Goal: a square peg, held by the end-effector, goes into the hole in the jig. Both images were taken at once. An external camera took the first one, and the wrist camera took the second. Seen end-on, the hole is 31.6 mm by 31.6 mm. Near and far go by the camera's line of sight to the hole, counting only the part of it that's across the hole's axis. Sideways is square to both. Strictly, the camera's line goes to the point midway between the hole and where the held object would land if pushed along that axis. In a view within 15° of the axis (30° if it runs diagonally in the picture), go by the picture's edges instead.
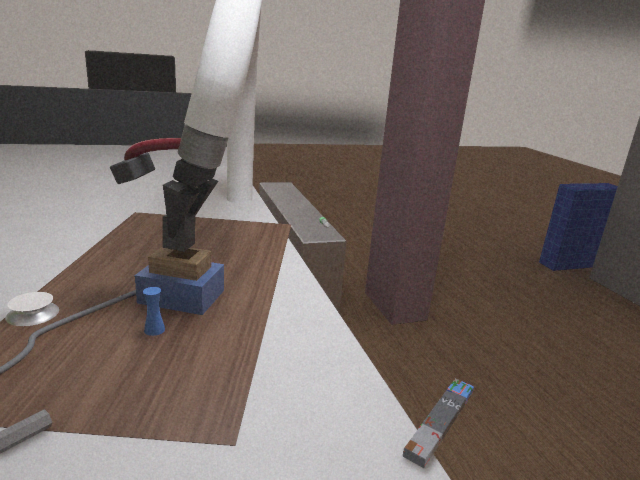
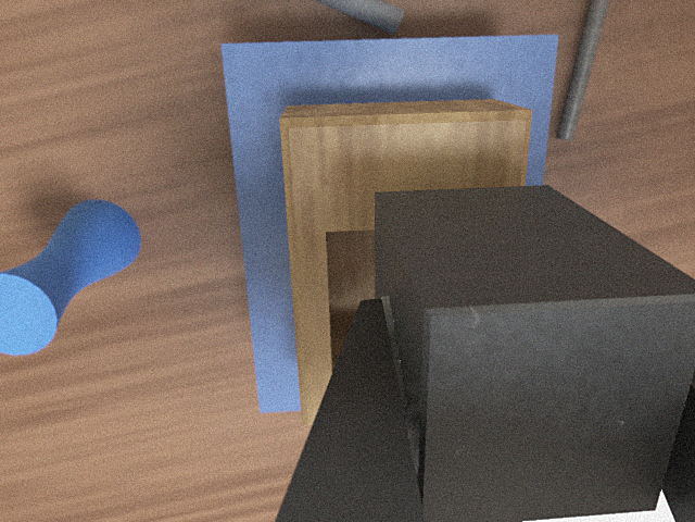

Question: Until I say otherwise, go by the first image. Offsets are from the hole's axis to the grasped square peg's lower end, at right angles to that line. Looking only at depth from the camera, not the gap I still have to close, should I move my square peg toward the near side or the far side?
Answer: Toward the near side.
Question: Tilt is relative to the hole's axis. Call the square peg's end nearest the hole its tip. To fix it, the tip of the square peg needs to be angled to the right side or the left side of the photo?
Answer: It needs to be angled to the right side.
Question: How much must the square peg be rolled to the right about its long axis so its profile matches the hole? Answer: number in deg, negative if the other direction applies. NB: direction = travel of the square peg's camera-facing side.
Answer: 0.2
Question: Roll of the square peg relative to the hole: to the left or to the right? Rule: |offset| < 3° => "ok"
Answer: ok
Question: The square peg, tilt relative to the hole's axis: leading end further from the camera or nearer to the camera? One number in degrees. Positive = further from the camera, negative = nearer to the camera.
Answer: -0.4
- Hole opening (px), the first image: x=183, y=253
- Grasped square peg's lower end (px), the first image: x=179, y=246
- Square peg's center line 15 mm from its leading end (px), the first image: x=179, y=235
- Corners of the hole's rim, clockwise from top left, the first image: x=165, y=256, x=177, y=247, x=199, y=250, x=188, y=259
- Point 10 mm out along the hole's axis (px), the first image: x=182, y=246
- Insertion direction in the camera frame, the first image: [-0.07, 0.93, 0.37]
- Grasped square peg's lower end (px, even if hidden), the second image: x=456, y=267
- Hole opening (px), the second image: x=407, y=303
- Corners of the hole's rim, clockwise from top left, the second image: x=325, y=231, x=490, y=225, x=480, y=366, x=332, y=374
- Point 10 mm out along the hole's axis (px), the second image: x=415, y=326
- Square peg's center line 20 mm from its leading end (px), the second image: x=490, y=321
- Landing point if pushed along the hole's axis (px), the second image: x=449, y=256
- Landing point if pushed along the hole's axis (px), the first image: x=179, y=249
